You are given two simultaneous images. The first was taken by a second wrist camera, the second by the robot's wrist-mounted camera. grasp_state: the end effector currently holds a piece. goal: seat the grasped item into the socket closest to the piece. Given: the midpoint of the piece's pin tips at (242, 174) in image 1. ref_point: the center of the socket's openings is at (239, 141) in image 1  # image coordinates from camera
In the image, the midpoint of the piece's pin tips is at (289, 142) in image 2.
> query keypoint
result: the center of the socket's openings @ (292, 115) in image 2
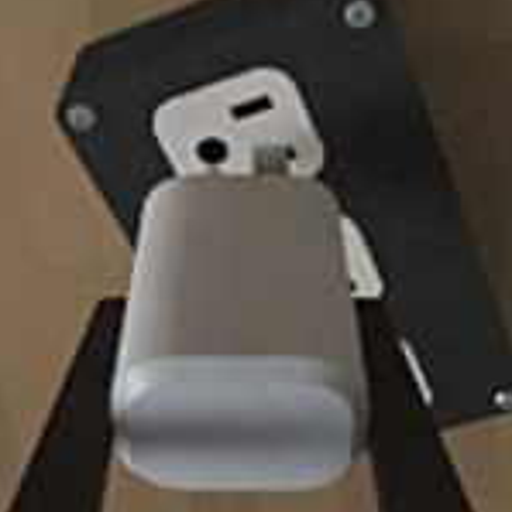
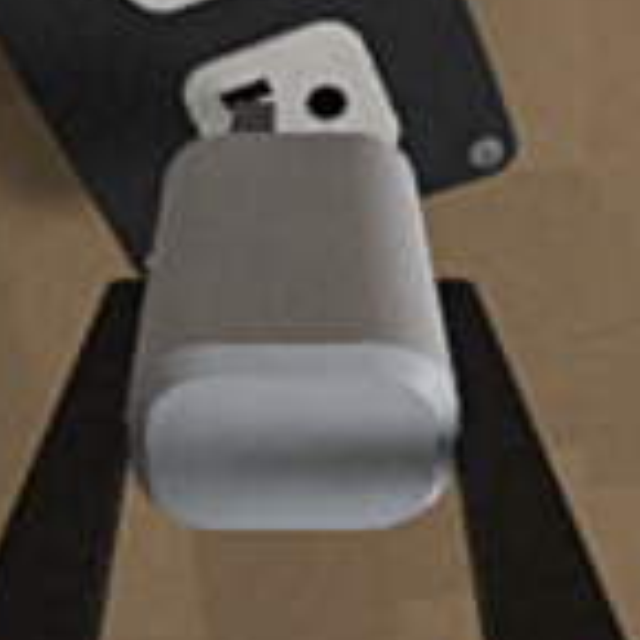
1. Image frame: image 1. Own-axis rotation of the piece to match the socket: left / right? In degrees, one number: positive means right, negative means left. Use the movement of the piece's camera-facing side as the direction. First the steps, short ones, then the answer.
Across its tip, its midline runs from (198, 174) to (285, 174)
Matched to the socket, that would run from (202, 187) to (282, 161)
So it's rolled about 23° right
Final answer: -23
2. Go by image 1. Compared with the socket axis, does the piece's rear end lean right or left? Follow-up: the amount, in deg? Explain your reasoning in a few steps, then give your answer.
Tip at (242, 174)
50 mm back along its center line: (240, 385)
If it were straight, that would be at (241, 379)
The difference has a component of 1.4 px left
At about 7.3 px/mm, that's 1.4 / 7.3 = 0.2 mm
Its rear end leans asin(0.2 / 50) = 0° that way
Final answer: 0°
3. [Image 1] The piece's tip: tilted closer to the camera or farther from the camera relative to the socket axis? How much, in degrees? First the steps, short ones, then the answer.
Tip at (242, 174)
50 mm back along its center line: (240, 385)
If it were straight, that would be at (241, 379)
The difference has a component of 5.8 px farther from the camera
At about 5.2 px/mm, that's 5.8 / 5.2 = 1.1 mm
Its rear end leans asin(1.1 / 50) = 1° that way, so its tip points closer to the camera
Final answer: Closer, 1°
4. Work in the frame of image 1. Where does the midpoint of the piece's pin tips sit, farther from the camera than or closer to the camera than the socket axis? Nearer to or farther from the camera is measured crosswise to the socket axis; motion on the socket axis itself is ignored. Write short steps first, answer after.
Image 1: tip at (242, 174), socket at (239, 141)
Image 2: tip at (289, 142), socket at (292, 115)
Let g be the gap along the axis, d the offset away from image 1's camera, and s the offset to the right in image 1
s ≈ 0.5 mm
In image 1 it looks 6.2 mm out along the axis: 0.53 g + 0.85 d = 6.2
In image 2 it looks 4.0 mm out along the axis: 0.53 g - 0.85 d - 0.01 s = 4.0
Solving: g = 9.6 mm, d = 1.3 mm
Final answer: Farther
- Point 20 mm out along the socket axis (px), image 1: (239, 201)
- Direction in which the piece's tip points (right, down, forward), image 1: [0.01, -0.49, 0.87]
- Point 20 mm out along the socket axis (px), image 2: (292, 190)
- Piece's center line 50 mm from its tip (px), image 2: (291, 392)
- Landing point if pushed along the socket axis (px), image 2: (289, 108)
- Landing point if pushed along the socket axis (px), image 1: (242, 147)
